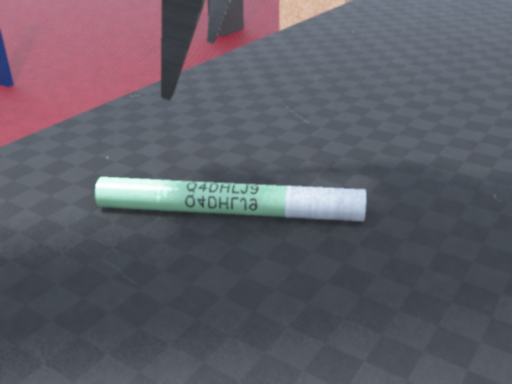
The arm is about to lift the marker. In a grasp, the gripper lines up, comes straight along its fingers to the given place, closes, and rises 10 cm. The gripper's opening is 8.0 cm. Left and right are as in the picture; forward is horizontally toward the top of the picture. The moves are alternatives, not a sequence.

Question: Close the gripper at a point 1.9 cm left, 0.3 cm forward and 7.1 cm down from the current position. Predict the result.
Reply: It's held firmly, and lifts cleanly.

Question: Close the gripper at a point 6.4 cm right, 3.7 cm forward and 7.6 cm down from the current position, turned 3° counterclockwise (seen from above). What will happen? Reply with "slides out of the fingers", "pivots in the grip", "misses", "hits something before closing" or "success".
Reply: hits something before closing

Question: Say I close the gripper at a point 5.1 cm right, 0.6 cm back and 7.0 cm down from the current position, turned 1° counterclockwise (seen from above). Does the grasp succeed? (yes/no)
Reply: yes

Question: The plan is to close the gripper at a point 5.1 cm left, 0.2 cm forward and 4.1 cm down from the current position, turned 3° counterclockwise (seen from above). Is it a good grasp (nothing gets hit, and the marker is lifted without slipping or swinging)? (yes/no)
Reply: no

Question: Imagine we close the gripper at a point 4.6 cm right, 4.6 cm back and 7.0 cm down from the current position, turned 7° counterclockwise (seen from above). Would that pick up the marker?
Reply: No.

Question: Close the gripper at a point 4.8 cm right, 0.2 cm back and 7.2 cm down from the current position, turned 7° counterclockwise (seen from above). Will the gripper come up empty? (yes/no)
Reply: no
